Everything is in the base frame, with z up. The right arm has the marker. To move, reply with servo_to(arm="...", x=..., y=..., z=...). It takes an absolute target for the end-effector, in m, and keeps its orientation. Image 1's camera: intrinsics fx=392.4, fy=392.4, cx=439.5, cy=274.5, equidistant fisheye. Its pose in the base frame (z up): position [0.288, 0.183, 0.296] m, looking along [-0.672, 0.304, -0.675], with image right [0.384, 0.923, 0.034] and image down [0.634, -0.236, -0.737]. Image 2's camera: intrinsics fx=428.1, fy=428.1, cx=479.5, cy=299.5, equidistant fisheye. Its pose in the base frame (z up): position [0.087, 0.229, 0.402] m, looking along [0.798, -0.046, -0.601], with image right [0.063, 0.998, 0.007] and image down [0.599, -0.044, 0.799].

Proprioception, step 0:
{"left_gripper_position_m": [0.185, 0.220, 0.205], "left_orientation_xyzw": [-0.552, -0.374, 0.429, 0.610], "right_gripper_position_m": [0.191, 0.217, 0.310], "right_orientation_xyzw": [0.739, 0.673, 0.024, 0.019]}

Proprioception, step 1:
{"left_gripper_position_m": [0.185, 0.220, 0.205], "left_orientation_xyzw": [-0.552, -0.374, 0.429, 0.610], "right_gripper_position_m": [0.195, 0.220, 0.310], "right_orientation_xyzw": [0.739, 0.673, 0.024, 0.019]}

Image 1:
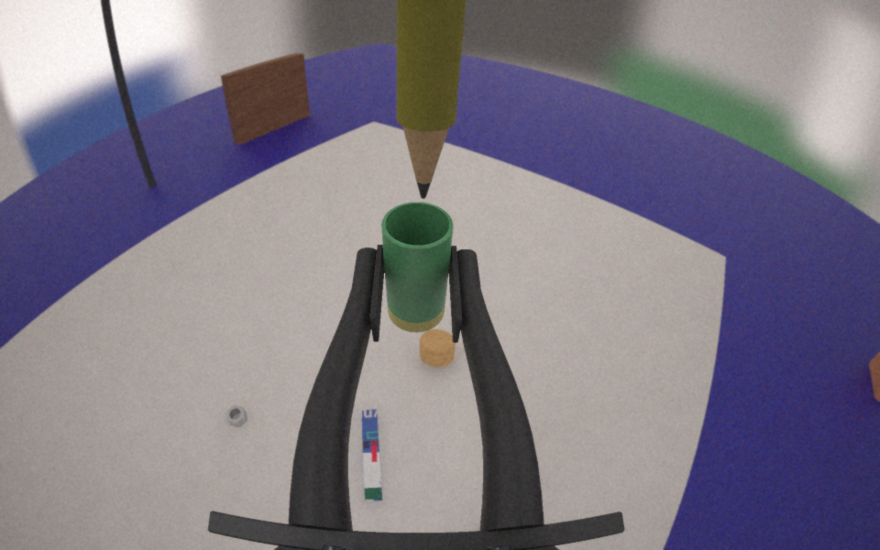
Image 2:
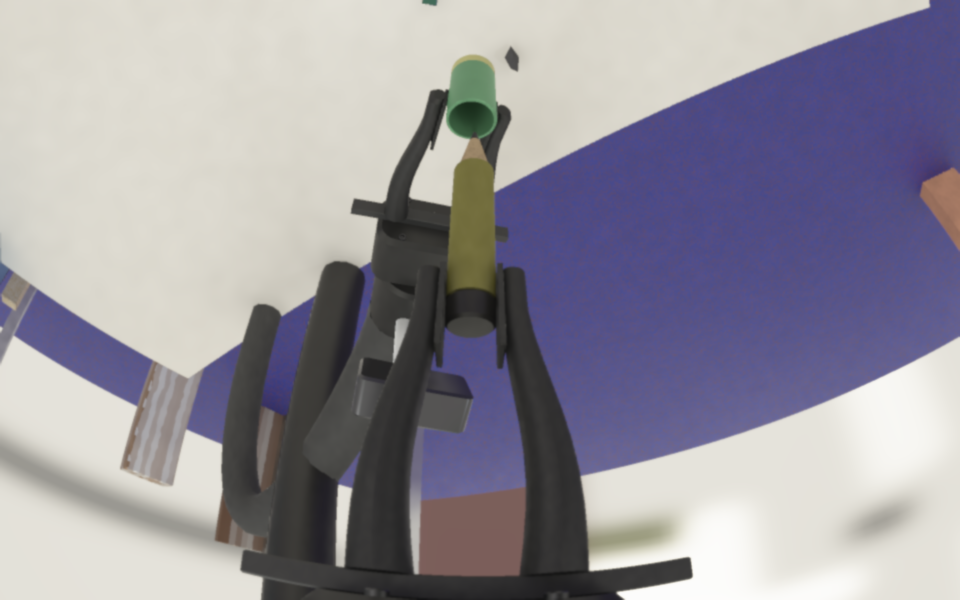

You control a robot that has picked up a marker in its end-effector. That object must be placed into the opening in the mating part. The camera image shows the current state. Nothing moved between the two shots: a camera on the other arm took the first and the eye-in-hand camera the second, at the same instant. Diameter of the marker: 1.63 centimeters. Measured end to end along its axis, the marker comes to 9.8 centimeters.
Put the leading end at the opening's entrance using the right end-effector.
servo_to(arm="right", x=0.194, y=0.218, z=0.299)
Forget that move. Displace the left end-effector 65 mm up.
servo_to(arm="left", x=0.185, y=0.220, z=0.270)
